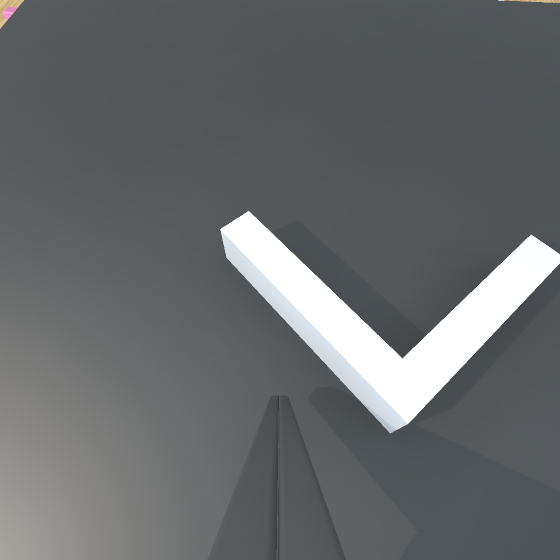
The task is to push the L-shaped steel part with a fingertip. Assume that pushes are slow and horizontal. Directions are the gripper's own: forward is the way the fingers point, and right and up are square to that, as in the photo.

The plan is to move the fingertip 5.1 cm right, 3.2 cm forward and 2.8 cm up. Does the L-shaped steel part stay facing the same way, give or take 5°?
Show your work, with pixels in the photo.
The push goes from [279, 399] to [385, 311].
In the photo, it goes mostly right.
The center of mass is at [386, 314]. Projected to the push's height, it's at [389, 310].
The push's line passes through the center of mass.
Pushing right, through the center of mass, slides it with almost no turn.
Answer: Yes.
